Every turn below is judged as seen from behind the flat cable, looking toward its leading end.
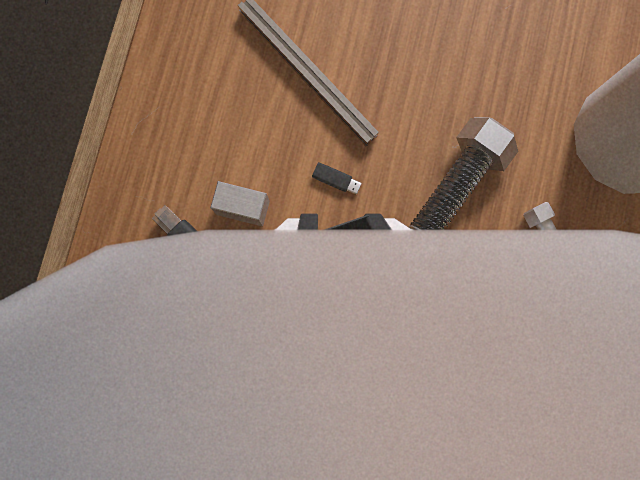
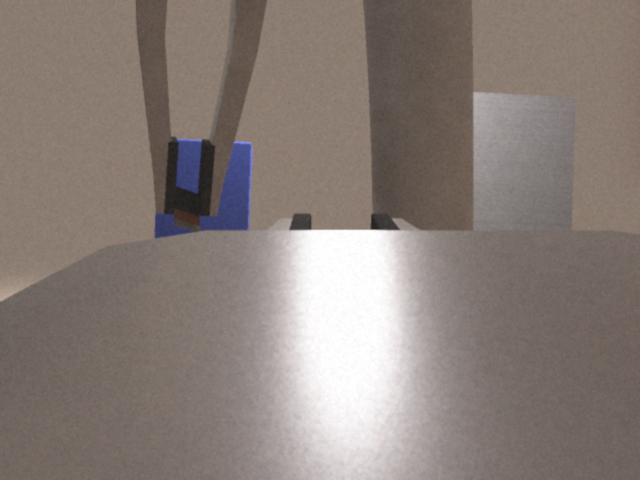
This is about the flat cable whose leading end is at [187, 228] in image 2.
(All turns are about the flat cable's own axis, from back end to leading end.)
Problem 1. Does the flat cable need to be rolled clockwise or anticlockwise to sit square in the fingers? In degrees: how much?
clockwise, 24°
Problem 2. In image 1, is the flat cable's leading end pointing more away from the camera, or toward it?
away
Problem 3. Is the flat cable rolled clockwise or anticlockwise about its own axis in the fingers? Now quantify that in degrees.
anticlockwise, 24°
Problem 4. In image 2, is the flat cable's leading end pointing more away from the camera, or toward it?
toward
